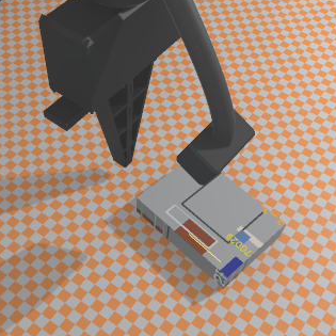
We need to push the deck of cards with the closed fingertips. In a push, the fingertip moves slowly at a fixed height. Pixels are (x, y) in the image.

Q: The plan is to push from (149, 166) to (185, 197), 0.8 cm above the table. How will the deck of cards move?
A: It slides along with almost no turn.
